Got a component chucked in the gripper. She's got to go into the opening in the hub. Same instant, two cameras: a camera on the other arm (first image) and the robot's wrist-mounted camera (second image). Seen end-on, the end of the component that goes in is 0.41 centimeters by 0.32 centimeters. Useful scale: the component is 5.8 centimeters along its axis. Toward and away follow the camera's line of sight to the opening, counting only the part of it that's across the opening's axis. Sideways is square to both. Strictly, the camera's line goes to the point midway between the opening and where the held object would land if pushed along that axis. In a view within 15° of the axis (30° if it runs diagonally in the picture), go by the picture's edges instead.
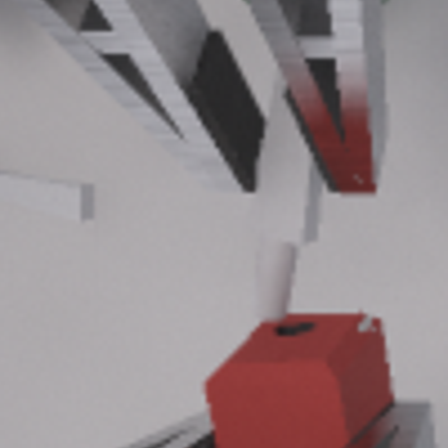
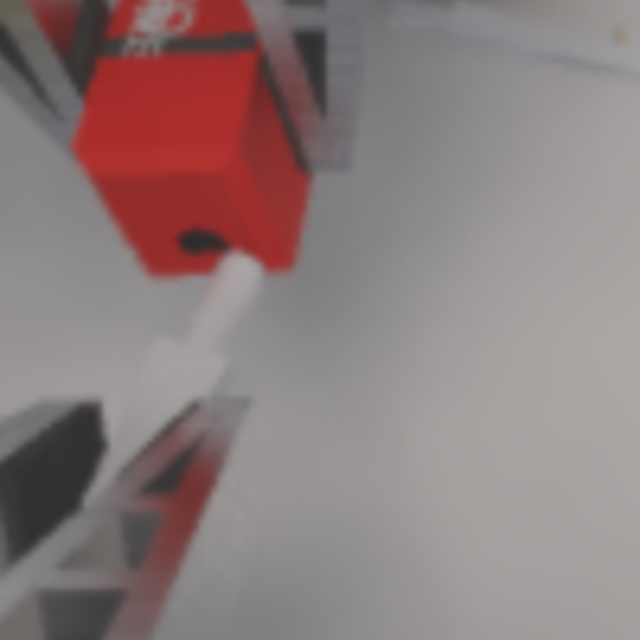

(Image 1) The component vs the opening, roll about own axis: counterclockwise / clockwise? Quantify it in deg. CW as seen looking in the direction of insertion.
Hard to tell from this view: somewhere between 19° clockwise and 19° counterclockwise. I'd look again from closer, or from another side.

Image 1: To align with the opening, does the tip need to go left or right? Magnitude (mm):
3 mm right

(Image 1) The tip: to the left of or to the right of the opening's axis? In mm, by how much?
3 mm left

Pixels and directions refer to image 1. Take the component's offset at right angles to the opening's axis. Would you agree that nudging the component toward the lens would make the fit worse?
No

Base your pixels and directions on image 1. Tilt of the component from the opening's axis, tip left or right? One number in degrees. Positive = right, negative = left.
-17

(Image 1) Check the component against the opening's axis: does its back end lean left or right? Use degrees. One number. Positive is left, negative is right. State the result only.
-17

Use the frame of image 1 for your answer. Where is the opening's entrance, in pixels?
(295, 328)

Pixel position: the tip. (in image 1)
(268, 315)

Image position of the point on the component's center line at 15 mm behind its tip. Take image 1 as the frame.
(287, 192)

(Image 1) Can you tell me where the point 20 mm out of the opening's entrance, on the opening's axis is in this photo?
(262, 159)

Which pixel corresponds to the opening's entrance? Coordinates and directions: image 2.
(203, 244)

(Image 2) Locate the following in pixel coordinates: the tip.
(246, 263)

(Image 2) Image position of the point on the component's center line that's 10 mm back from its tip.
(198, 357)

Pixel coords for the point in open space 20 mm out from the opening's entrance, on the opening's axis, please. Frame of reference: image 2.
(158, 433)

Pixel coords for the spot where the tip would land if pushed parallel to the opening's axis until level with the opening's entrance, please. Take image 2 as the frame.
(247, 255)

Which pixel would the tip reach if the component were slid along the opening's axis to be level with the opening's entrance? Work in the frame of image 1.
(270, 323)

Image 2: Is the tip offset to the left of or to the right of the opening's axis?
right

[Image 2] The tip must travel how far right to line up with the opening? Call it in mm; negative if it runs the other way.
-4

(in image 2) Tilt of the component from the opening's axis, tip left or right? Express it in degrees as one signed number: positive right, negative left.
12

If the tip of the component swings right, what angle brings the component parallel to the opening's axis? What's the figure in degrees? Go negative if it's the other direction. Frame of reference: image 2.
-12
